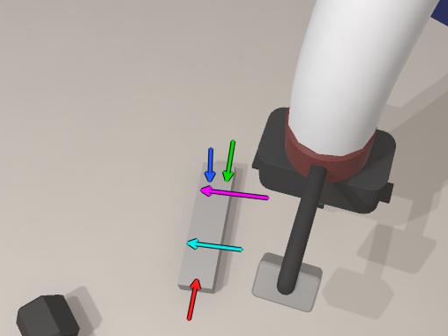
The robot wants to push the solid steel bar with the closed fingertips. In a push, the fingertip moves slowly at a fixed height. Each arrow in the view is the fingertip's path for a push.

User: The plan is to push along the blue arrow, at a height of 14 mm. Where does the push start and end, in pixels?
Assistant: From (210, 149) to (209, 180)

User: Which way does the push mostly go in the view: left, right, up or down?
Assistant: down

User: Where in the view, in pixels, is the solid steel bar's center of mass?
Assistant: (208, 225)

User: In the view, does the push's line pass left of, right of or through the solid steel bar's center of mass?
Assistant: Through it

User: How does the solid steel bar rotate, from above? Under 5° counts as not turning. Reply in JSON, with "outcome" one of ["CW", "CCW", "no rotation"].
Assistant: {"outcome": "no rotation"}
